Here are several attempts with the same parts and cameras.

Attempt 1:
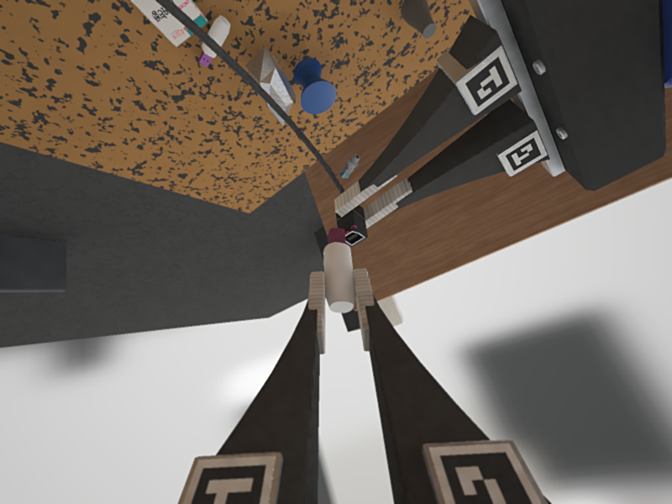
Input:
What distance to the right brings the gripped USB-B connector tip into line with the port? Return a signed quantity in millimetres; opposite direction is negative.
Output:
9
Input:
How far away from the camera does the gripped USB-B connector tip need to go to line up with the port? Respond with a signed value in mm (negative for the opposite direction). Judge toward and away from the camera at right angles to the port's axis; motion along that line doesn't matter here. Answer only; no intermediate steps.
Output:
8
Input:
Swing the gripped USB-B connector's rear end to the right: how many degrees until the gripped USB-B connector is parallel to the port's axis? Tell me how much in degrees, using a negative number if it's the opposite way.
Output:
0
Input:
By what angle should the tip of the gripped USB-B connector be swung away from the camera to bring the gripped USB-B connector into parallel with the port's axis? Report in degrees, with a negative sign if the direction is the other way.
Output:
-2
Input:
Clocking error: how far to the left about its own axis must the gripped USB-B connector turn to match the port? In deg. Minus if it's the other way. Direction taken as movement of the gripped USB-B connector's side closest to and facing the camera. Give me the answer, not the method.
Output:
-30
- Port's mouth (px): (353, 237)

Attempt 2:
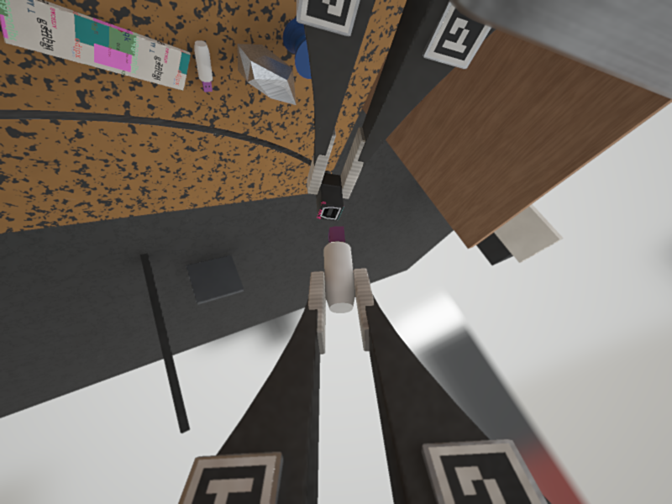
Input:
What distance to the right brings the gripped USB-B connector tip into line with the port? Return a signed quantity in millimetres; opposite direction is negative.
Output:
-2
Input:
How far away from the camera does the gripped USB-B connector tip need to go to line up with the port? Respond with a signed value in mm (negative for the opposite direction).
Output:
-2
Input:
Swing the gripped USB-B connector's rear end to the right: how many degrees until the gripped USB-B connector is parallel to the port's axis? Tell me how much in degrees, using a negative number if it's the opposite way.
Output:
0
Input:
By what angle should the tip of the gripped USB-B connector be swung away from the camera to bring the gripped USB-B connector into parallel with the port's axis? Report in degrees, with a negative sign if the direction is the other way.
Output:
-7
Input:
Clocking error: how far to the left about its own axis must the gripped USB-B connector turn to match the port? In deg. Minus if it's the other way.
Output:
-9
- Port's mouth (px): (330, 212)

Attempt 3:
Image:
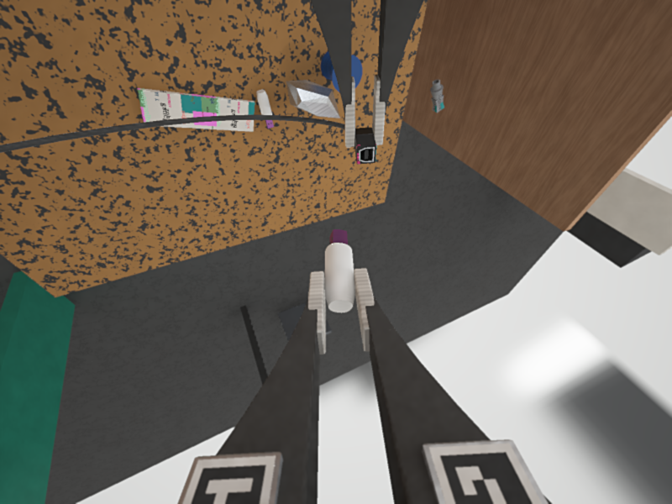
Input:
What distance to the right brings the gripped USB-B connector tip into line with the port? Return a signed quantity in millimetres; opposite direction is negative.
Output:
22
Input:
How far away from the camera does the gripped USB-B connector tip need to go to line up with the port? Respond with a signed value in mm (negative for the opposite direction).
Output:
-10
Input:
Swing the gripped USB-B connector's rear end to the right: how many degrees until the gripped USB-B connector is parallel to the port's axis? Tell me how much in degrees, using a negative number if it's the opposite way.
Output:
1
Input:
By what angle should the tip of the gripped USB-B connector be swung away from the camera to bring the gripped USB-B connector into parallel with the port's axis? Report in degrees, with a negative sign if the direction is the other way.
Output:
-3
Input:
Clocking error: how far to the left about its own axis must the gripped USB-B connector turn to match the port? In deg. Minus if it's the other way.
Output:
21
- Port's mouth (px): (366, 155)

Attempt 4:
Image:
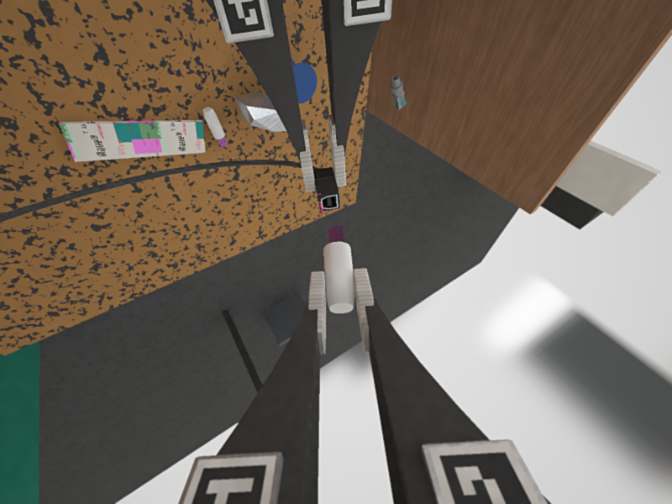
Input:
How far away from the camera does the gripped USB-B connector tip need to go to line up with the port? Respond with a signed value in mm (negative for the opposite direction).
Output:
-2
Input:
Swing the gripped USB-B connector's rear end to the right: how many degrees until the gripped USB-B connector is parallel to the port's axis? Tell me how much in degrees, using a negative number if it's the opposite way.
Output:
7
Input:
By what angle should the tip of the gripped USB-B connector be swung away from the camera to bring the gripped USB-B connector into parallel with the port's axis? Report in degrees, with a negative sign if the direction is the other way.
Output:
-1
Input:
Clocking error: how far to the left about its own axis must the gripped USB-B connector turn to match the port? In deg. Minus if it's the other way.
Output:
1
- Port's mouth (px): (329, 202)

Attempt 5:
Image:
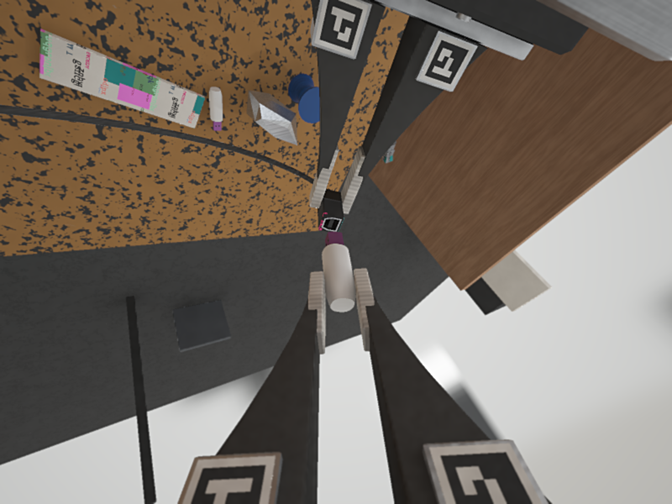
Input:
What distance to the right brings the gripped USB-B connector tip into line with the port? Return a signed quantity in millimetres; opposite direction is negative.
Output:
0
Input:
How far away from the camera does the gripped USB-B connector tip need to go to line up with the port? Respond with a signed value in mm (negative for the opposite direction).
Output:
1
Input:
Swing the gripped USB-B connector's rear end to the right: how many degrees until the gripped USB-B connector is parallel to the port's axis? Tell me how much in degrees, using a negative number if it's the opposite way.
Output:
-2
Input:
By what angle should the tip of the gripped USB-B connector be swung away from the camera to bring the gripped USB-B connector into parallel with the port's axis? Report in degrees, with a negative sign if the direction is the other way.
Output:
-5
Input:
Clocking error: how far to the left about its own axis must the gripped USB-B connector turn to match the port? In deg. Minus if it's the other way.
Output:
1
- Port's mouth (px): (331, 224)
